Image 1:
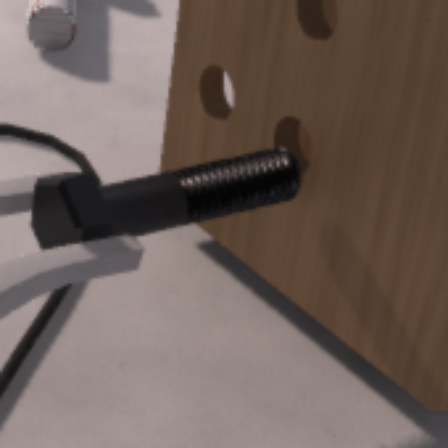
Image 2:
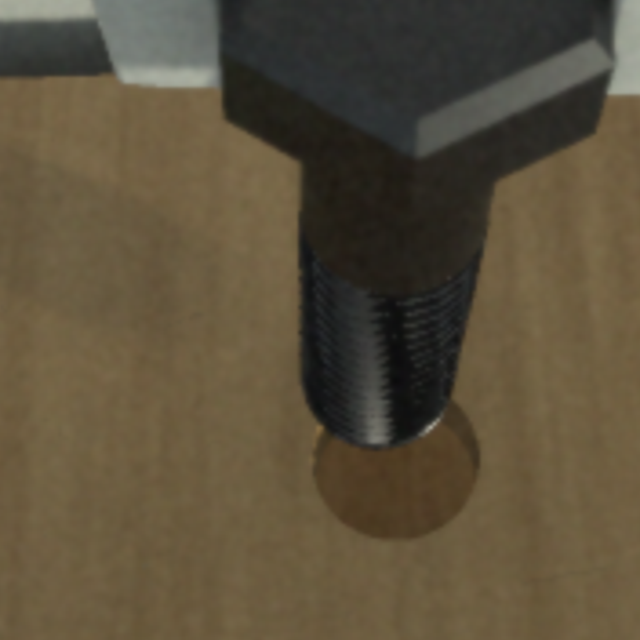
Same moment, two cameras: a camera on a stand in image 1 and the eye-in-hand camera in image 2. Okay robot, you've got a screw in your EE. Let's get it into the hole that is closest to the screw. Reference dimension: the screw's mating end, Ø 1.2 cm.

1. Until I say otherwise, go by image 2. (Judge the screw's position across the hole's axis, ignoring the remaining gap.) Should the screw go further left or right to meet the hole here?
right
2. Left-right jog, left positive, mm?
-1.3 mm
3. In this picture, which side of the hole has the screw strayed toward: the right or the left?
It has strayed toward the left.
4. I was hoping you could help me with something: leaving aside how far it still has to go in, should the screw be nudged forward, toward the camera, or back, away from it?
forward
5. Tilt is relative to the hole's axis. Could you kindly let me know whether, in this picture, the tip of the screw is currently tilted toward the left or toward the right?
The tip is tilted toward the left.
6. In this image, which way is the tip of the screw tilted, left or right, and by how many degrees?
Left, 3 degrees
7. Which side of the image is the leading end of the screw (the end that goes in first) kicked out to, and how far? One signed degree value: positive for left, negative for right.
3°
